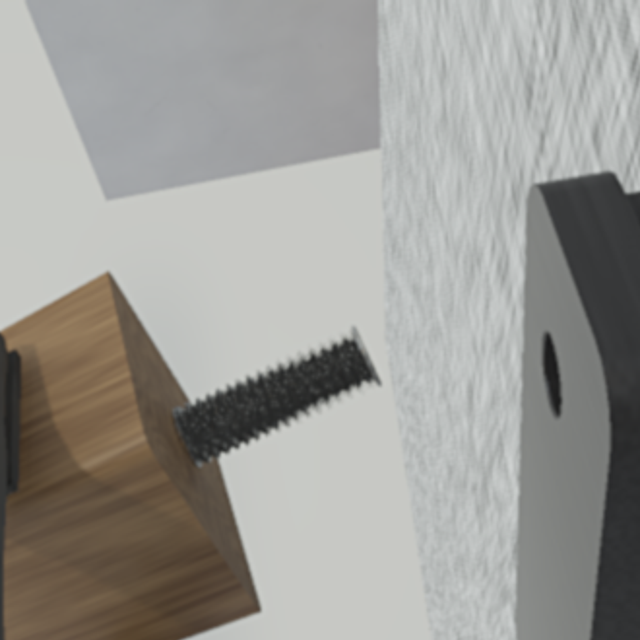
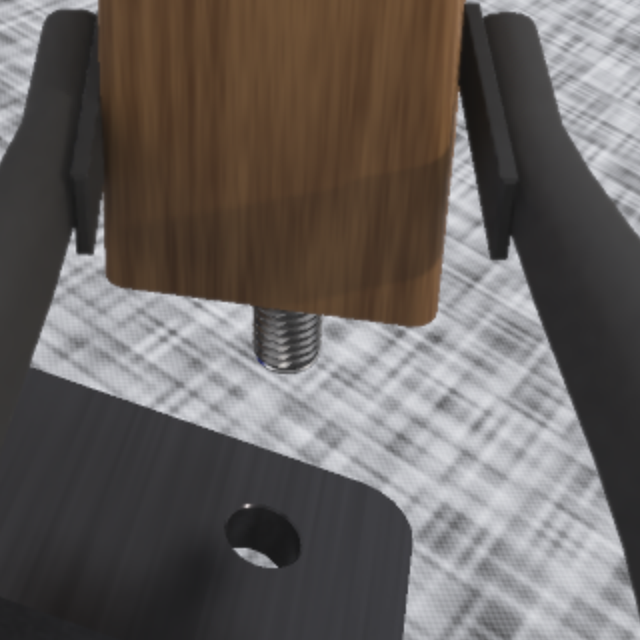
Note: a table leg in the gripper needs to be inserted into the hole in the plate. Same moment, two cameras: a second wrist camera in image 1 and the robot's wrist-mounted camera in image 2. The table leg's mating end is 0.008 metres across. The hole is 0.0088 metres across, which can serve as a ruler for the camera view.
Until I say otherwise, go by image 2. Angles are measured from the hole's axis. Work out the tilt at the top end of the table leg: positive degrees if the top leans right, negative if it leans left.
-12.5°
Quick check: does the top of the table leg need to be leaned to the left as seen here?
No.
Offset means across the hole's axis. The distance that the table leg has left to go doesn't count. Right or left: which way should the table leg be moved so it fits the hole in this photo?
right
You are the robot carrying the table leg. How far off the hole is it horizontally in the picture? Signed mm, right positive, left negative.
-4.8 mm
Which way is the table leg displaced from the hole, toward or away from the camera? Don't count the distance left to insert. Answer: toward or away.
away
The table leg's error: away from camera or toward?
Away from the camera.
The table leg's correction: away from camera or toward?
Toward the camera.
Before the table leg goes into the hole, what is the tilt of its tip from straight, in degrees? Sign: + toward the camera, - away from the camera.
-11.4°
